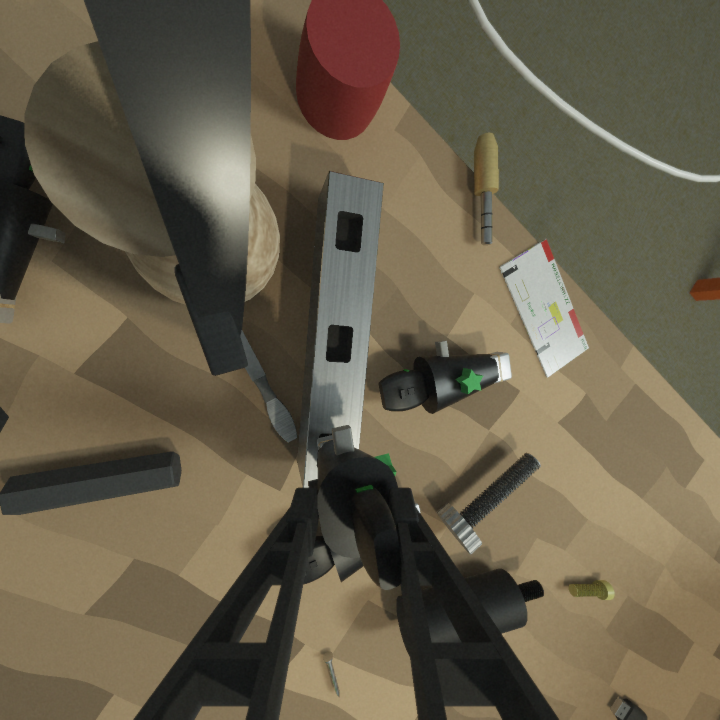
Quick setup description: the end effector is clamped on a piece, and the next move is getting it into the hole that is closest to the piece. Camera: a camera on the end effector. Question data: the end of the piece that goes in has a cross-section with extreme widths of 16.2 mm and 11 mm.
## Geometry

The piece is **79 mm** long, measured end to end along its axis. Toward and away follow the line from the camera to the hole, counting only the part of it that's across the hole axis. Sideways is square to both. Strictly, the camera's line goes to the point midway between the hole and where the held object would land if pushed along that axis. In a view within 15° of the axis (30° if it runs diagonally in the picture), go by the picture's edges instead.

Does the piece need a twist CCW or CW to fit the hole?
It needs a 13.5° twist CW.
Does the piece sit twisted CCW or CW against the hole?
It sits twisted 13.5° CCW.
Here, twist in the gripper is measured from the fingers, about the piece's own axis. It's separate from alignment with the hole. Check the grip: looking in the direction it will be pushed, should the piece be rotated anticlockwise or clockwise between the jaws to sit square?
It should be rotated clockwise between the jaws.
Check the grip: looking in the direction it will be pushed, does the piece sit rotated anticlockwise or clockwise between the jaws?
It sits rotated anticlockwise between the jaws.
